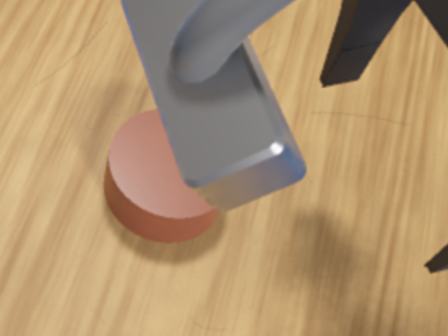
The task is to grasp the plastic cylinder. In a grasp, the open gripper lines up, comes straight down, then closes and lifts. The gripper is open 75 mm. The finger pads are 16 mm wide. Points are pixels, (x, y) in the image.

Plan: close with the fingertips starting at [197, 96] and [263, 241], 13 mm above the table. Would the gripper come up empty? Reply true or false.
true
